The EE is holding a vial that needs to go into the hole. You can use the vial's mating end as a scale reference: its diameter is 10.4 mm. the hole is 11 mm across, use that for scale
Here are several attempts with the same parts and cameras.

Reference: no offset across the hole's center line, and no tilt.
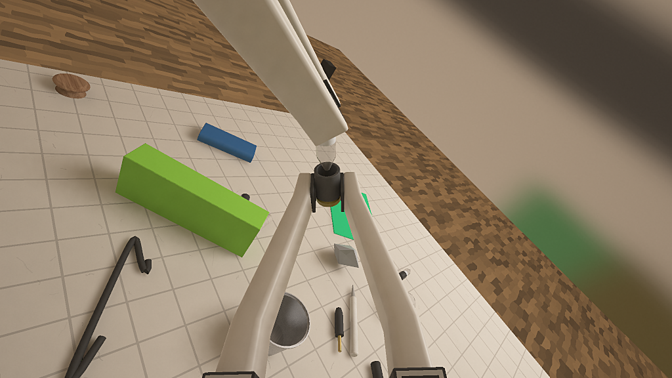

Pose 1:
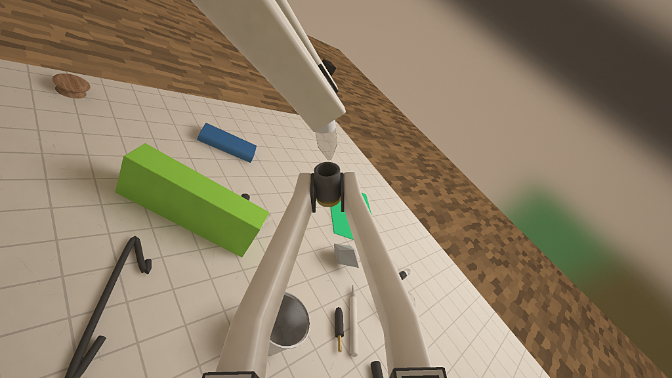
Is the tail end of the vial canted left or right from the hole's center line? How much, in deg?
Left, 4.5 degrees

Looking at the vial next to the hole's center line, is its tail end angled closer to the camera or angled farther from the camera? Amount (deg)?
Farther, 1.5 degrees
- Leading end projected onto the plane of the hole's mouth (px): (330, 169)
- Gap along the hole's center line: 0.007 m

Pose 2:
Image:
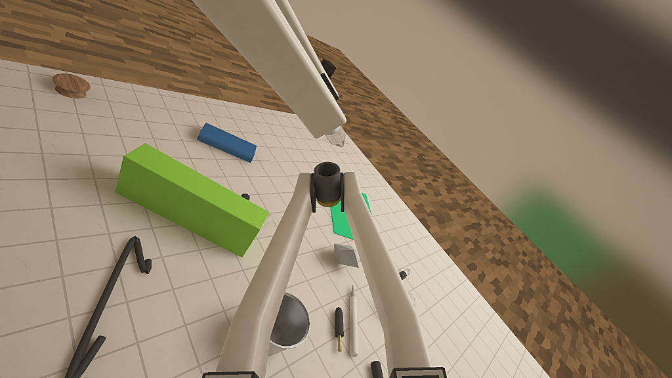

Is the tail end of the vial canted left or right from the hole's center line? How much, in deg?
Left, 18.1 degrees

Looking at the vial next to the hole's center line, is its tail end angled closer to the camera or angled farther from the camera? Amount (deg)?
Closer, 21.3 degrees
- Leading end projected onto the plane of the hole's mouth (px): (341, 149)
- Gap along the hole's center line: 0.003 m

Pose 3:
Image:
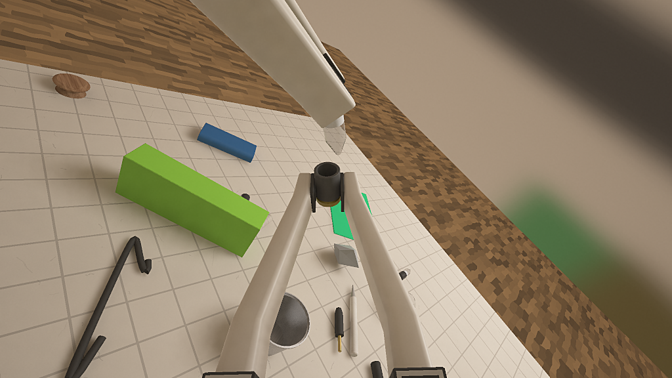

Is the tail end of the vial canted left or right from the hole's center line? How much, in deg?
Left, 6.9 degrees

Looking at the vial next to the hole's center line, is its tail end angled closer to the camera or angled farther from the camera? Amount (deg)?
Closer, 2.1 degrees
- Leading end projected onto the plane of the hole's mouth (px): (338, 174)
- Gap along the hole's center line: 0.014 m

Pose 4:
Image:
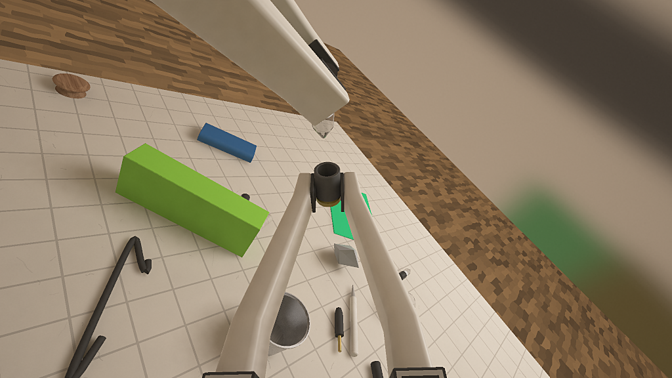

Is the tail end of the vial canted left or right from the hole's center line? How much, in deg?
Right, 0.9 degrees

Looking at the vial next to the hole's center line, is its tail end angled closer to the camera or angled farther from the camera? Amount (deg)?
Closer, 20.0 degrees
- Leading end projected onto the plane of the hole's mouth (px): (325, 172)
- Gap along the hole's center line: 0.023 m
